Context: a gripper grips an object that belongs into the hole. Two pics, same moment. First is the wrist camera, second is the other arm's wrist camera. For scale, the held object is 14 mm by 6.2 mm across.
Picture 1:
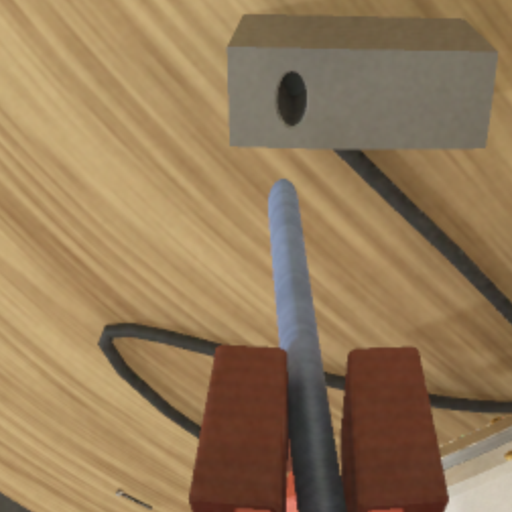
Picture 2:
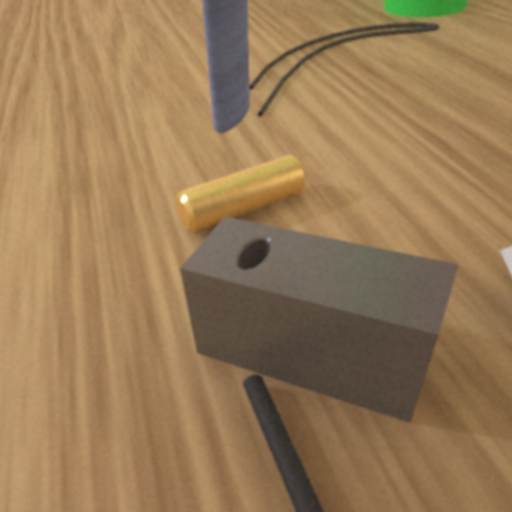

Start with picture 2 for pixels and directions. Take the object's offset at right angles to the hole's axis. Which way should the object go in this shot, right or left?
It should go right.

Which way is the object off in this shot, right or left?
It's off to the left.

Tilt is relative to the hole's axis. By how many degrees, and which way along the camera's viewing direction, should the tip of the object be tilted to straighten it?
11° toward the camera

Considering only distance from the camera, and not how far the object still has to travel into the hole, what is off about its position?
It is too close to the camera

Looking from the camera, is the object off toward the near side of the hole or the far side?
Near side

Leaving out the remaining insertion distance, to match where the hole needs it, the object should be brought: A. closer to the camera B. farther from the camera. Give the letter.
B
